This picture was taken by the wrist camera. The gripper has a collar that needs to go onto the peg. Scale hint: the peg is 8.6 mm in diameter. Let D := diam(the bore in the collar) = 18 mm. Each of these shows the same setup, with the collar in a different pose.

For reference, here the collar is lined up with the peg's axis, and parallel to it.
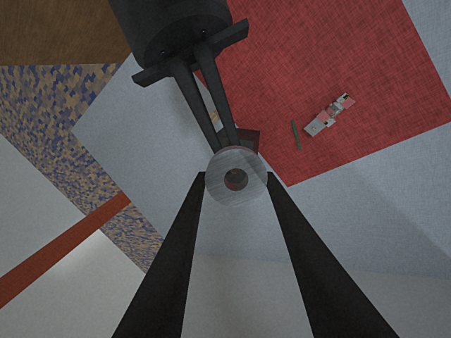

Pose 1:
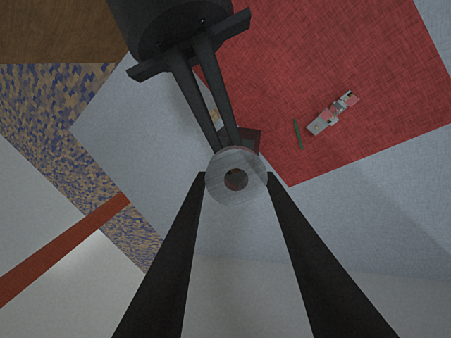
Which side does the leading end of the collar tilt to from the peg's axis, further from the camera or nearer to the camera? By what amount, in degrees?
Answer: 0°

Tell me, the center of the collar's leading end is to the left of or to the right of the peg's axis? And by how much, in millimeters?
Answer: left, 0.8 mm
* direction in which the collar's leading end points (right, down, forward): [0.00, -0.32, 0.95]

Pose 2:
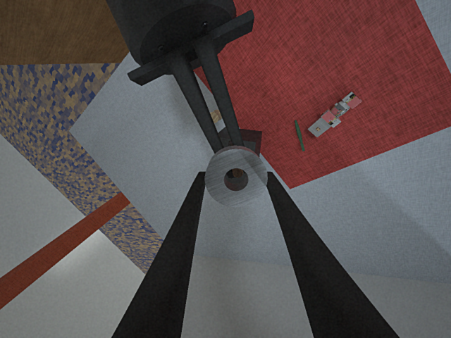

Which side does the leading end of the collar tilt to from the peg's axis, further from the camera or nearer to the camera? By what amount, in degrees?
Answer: 0°

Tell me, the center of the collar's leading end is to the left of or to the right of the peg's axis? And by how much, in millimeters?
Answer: left, 2.3 mm
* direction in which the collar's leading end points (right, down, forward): [0.00, -0.32, 0.95]

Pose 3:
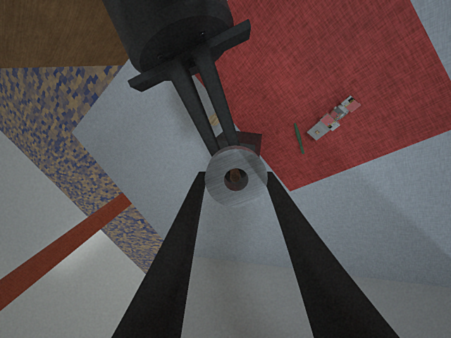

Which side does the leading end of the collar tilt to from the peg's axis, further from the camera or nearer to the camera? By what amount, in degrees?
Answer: 0°
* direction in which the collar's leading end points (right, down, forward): [0.00, -0.32, 0.95]

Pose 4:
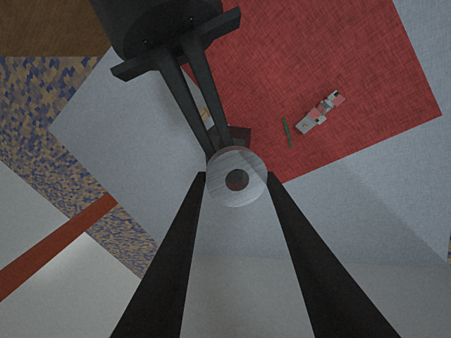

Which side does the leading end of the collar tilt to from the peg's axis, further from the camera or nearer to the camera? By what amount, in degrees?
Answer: nearer, 2°

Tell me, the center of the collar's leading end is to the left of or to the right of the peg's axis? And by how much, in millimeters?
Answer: right, 4.4 mm
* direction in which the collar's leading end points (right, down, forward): [-0.13, -0.35, 0.93]
